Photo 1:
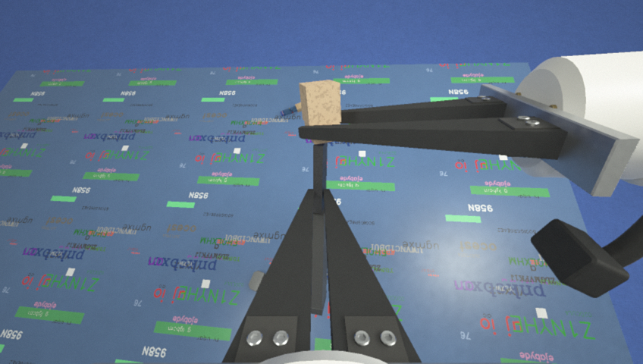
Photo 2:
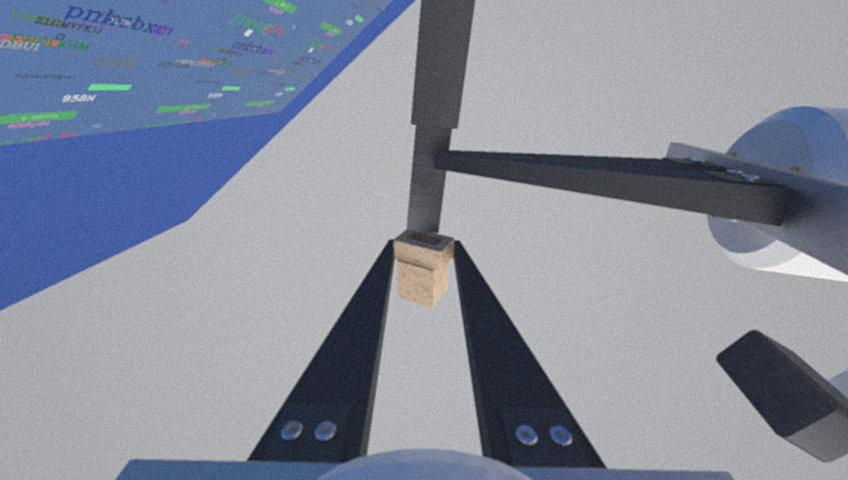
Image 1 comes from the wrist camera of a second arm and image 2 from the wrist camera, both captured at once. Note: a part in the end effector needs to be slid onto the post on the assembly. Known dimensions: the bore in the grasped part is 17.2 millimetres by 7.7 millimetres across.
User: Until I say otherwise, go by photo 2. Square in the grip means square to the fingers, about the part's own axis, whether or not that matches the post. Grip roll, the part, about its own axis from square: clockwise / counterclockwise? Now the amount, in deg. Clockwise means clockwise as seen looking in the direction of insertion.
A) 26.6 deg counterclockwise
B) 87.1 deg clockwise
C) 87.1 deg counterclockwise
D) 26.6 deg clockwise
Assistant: A
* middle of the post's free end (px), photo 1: (320, 142)
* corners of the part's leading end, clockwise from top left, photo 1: (305, 133), (328, 129), (341, 140), (314, 144)
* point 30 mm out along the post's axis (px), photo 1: (321, 95)
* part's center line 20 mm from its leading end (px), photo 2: (423, 272)
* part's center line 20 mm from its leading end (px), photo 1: (319, 105)
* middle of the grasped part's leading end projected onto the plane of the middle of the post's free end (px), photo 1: (322, 143)
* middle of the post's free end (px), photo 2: (422, 229)

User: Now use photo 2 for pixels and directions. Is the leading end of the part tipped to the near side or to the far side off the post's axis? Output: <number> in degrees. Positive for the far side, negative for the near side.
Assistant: -4.2

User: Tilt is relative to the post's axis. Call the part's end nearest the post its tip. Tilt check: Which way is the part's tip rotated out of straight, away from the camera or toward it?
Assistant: The tip is rotated 4.2° toward the camera.

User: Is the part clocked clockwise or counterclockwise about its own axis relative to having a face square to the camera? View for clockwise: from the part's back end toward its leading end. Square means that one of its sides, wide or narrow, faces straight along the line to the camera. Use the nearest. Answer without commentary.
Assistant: counterclockwise

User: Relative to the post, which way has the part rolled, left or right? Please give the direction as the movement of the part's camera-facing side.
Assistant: left

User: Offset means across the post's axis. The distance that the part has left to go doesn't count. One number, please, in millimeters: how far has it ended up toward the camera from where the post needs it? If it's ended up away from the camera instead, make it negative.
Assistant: +1.1 mm

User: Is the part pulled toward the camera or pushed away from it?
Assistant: pulled
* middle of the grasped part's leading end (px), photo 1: (322, 136)
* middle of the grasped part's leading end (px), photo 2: (424, 238)
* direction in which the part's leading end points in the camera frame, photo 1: [0.08, 0.89, 0.45]

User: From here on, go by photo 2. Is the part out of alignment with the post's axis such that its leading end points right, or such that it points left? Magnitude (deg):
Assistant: left, 4.9 deg
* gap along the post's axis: 4.4 mm
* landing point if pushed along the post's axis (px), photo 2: (424, 230)

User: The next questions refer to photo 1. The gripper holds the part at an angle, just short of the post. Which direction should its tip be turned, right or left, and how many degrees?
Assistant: Left, 4.8 degrees

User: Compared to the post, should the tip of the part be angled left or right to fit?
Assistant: Left.
